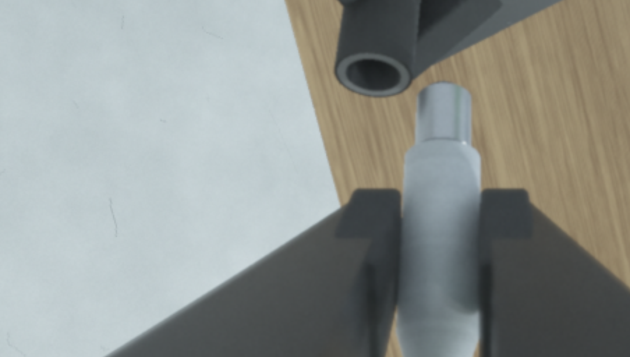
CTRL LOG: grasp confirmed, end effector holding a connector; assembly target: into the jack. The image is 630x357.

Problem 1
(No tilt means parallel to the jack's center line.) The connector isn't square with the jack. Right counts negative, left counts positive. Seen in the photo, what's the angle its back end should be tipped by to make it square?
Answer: 2°

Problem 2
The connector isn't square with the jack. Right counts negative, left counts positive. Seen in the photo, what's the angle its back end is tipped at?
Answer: -2°

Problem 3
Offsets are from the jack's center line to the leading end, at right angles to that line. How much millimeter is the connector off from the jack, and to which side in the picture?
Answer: 13.1 mm to the right

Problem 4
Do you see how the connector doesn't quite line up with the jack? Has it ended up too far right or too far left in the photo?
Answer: It's ended up too far right.
